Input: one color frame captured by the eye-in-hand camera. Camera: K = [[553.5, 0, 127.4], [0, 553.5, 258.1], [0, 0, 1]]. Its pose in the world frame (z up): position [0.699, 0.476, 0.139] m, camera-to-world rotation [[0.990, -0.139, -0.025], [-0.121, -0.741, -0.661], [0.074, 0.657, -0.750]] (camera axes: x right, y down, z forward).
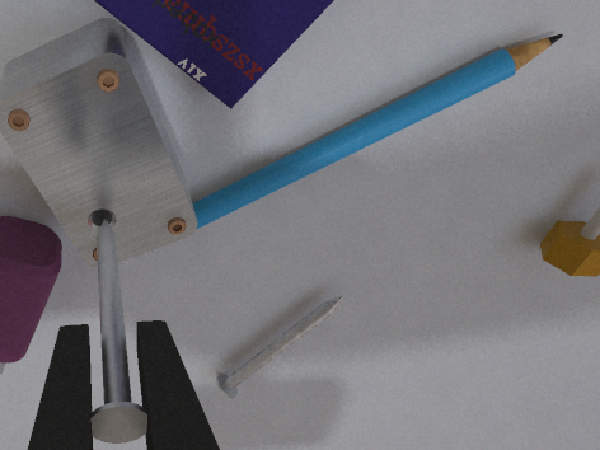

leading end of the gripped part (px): (105, 220)
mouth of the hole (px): (102, 220)
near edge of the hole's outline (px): (101, 211)
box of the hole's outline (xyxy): [91, 211, 112, 228]
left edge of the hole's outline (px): (91, 221)
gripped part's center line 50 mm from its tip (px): (115, 372)
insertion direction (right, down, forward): [-0.07, -0.66, 0.75]
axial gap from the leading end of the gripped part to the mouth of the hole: 1 mm
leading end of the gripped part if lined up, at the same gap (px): (102, 223)
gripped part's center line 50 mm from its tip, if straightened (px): (116, 377)
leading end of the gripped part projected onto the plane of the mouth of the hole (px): (104, 217)
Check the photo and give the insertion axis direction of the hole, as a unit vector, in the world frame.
[0.00, 0.00, -1.00]
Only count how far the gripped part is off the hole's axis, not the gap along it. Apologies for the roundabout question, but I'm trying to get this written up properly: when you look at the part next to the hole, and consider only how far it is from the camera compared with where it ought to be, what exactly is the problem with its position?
It's too close to the camera
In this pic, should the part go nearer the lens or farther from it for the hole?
Farther
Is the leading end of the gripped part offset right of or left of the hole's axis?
right
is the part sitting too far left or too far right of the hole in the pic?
too far right
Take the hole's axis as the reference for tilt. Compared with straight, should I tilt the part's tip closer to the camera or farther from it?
Closer to the camera.
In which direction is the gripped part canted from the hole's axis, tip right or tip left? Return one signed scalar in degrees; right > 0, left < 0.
0
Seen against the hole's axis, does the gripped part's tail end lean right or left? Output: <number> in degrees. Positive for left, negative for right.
0
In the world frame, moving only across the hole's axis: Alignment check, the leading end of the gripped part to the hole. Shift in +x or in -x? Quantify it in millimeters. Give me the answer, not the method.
-x, 1 mm
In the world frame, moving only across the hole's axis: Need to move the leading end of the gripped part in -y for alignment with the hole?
yes
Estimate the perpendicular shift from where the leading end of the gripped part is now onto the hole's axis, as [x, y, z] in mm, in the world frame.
[-0.9, -0.8, 0.0]
